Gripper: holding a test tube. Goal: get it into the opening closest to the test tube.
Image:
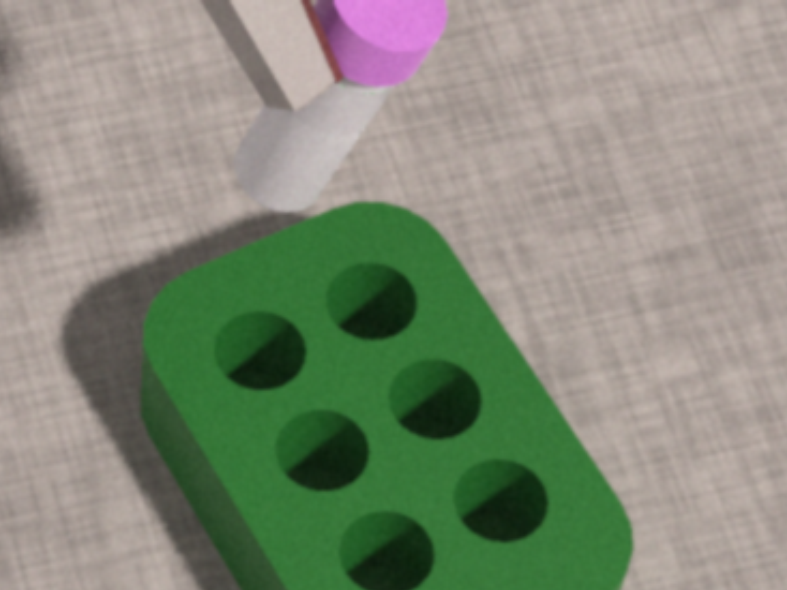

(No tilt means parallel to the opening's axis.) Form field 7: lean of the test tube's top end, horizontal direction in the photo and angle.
Right, 17°
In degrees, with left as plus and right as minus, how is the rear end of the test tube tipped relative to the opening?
-17°
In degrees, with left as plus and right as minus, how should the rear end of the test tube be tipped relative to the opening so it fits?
+17°
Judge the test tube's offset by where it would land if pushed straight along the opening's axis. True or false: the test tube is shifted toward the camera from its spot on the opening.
False
